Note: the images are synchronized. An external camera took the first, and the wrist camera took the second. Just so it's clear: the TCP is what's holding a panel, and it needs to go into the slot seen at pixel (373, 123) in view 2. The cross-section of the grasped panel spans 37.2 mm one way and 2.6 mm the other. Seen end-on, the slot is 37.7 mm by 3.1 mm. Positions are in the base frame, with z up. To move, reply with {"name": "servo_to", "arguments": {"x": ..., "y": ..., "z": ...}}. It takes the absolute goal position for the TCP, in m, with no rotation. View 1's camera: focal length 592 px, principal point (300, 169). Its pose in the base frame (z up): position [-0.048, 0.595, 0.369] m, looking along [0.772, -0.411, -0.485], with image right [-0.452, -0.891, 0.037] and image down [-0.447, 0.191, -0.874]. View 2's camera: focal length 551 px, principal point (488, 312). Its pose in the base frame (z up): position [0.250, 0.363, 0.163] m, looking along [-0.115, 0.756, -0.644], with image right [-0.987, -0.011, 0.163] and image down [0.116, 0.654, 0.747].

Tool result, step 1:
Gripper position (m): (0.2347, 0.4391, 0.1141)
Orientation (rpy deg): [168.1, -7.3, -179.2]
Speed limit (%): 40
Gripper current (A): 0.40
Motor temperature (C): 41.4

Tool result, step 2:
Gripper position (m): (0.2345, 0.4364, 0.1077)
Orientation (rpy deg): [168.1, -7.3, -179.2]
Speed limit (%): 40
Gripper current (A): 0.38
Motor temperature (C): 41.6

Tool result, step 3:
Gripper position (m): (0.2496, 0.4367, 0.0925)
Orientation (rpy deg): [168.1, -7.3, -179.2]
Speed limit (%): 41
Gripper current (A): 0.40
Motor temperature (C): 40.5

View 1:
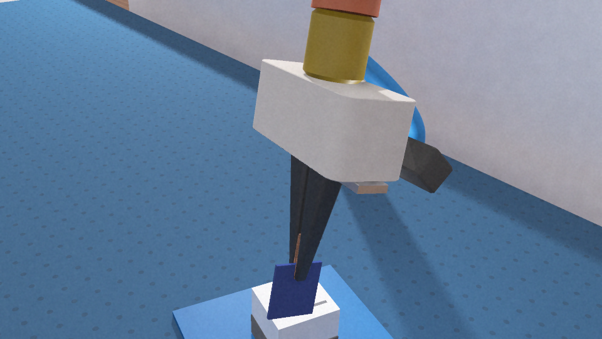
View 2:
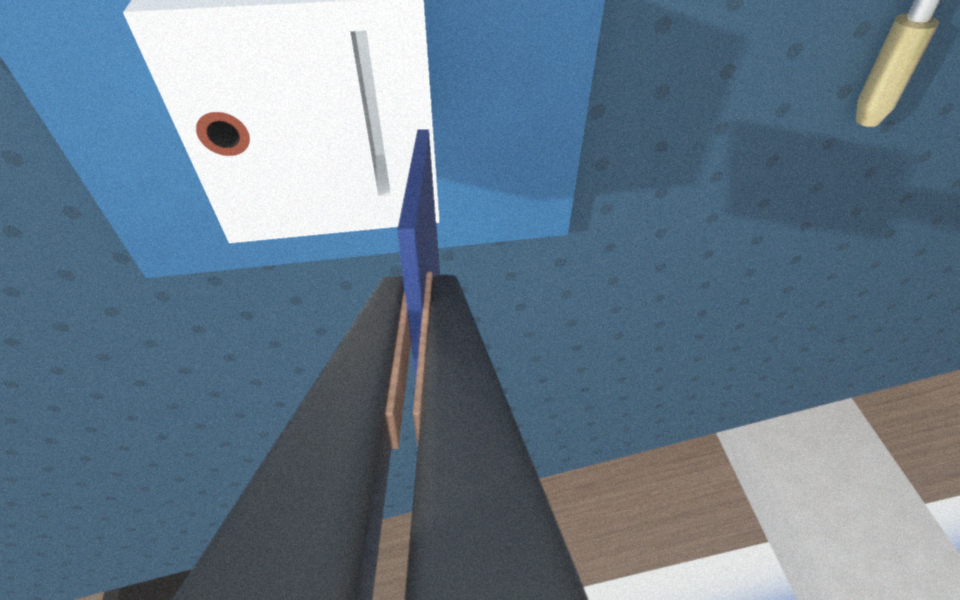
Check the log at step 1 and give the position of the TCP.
(0.2347, 0.4391, 0.1141)
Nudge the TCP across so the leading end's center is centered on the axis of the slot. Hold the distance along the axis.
{"name": "servo_to", "arguments": {"x": 0.2596, "y": 0.4185, "z": 0.0925}}
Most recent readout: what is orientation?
[168.1, -7.3, -179.2]
